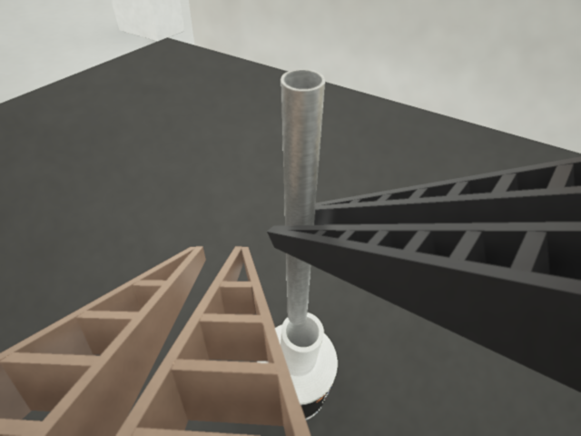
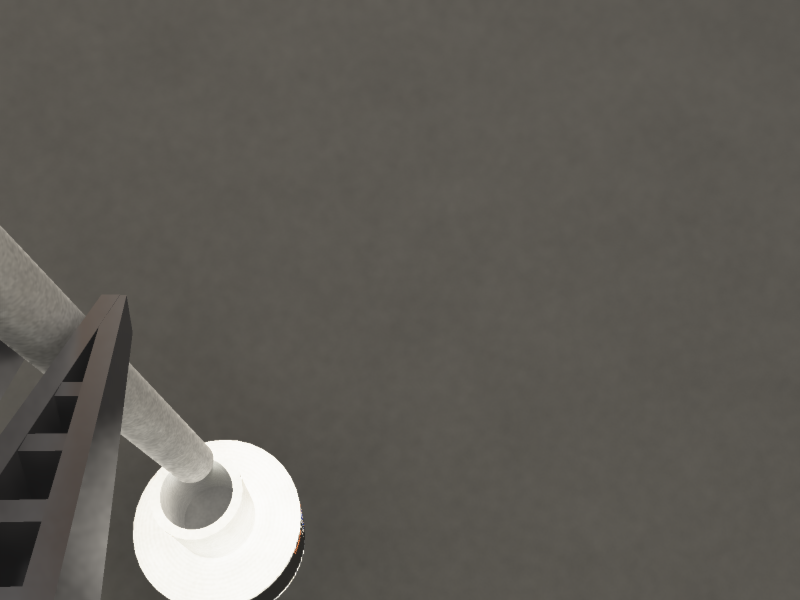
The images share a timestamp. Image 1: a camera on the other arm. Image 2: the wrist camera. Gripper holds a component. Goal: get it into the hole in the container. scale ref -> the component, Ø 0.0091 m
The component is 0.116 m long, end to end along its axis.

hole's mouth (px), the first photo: (302, 331)
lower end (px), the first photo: (297, 315)
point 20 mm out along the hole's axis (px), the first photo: (306, 310)
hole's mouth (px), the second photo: (196, 492)
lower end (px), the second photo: (192, 462)
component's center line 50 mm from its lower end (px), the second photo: (103, 380)
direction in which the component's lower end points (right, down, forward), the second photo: [0.01, 0.46, 0.89]
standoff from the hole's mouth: 9.4 mm
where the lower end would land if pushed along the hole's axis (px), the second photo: (199, 472)
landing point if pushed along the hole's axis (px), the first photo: (295, 324)

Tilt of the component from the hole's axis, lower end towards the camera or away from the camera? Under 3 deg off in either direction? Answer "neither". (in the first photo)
away

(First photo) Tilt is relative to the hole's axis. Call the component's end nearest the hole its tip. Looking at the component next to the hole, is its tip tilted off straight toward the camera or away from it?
Its tip is tilted off away from the camera.

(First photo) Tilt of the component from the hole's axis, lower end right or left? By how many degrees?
right, 3 deg

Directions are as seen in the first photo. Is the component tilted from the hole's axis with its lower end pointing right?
yes

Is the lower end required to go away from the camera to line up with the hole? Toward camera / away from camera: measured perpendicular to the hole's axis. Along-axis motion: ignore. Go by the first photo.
no

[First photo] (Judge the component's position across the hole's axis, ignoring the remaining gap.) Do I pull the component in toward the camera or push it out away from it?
Pull it in toward the camera, 2.6 mm.

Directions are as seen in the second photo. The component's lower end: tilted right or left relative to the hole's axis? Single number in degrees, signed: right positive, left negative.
6

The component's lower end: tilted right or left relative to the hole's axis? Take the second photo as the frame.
right
